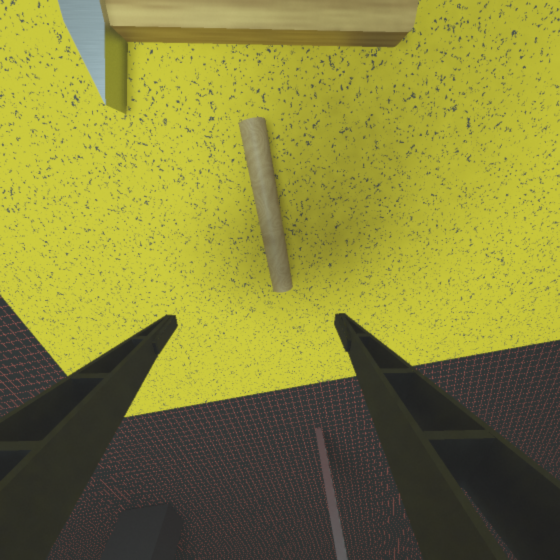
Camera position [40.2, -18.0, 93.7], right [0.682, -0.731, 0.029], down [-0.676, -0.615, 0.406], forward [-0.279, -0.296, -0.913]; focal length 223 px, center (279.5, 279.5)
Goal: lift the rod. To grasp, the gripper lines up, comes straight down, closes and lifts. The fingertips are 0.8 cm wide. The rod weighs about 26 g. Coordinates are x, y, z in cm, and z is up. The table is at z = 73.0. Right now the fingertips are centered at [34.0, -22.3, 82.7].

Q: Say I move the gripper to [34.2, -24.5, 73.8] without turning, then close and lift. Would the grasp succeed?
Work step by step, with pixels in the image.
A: Open fingertips: [233, 279] and [327, 279]
Their height above the table: 0.8 cm
Way in: clear.
The fingers overlap it by 1.2 cm from their tips.
Width at the pads: 2.0 cm
Once gripped, the pads press on it about 10° from head-on.
Weight: about 26 g
Center of mass: [269, 216], 6.1 cm horizontally from the middle of where it's gripped
The pads can hold that.
Answer: Yes
